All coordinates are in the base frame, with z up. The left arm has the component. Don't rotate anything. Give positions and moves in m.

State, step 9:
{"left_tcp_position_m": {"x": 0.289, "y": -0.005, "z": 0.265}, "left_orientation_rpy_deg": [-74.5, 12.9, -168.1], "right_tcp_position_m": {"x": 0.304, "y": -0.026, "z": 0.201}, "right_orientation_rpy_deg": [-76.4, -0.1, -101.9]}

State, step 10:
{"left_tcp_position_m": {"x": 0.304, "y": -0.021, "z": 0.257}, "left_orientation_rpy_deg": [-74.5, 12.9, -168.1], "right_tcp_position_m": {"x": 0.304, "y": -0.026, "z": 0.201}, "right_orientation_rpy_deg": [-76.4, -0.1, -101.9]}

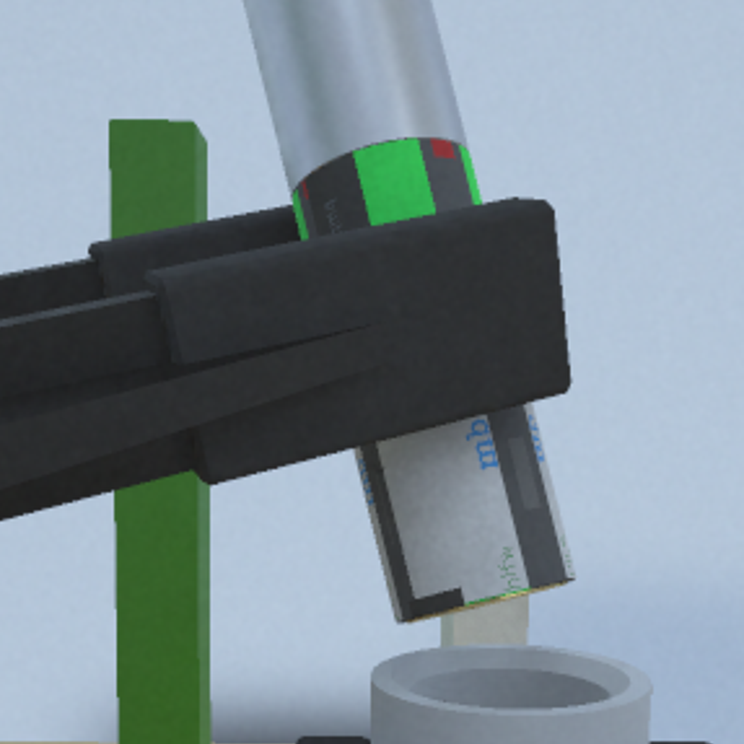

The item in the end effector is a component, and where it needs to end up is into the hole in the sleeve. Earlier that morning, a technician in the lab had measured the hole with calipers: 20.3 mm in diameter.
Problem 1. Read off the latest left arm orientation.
[-74.5, 12.9, -168.1]

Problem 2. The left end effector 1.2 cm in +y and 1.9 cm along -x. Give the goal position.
{"x": 0.285, "y": -0.009, "z": 0.257}

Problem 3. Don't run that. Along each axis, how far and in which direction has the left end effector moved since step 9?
{"x": 0.015, "y": -0.016, "z": -0.008}
